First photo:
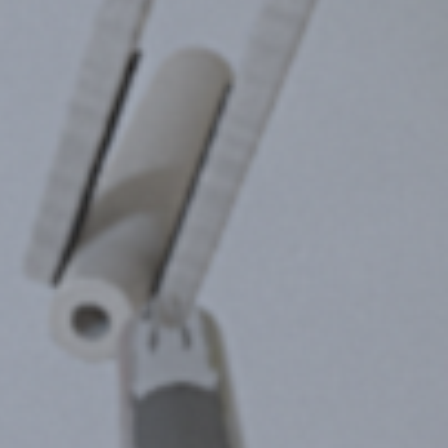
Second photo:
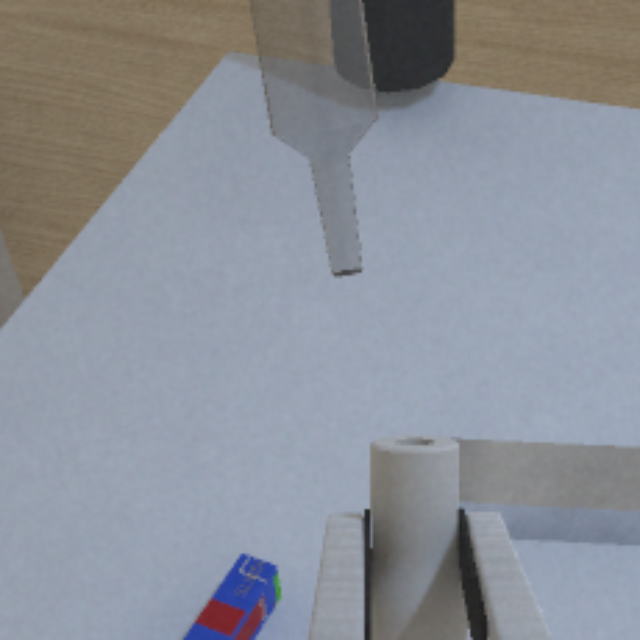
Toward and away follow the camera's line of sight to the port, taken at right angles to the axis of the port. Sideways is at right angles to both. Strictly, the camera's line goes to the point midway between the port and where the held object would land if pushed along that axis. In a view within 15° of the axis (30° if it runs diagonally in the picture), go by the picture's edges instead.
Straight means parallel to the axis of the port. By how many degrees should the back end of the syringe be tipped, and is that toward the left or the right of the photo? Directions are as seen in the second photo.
8°, toward the right.

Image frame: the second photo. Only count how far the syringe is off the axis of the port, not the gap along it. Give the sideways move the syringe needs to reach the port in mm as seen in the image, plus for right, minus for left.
+8 mm

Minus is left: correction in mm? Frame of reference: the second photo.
8 mm

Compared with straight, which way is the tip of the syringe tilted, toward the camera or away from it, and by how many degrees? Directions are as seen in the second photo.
Away from the camera, 9°

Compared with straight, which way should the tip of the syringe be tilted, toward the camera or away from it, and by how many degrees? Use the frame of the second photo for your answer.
Toward the camera, 9°

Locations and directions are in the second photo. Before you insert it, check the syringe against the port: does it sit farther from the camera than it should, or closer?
Closer

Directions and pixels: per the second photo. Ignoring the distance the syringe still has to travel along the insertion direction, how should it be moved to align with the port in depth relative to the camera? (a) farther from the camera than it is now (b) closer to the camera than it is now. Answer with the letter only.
a

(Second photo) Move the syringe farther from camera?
Yes
